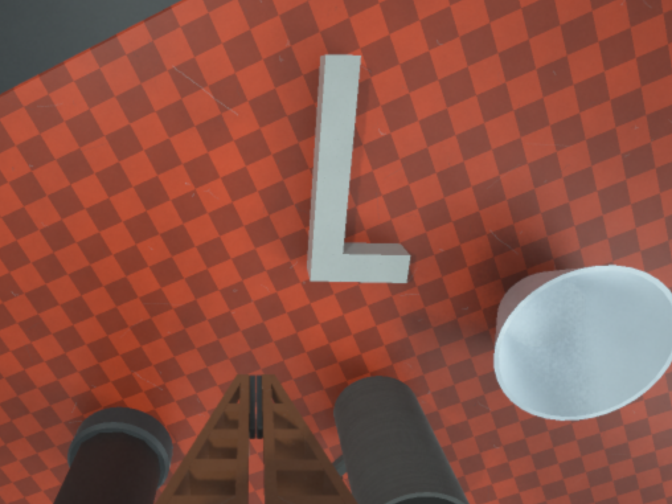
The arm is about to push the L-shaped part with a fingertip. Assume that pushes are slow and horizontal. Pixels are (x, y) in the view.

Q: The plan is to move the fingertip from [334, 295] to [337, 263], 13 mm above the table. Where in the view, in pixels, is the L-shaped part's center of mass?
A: [340, 195]

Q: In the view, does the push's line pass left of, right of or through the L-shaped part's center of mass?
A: Through it

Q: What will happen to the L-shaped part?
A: It slides along with almost no turn.
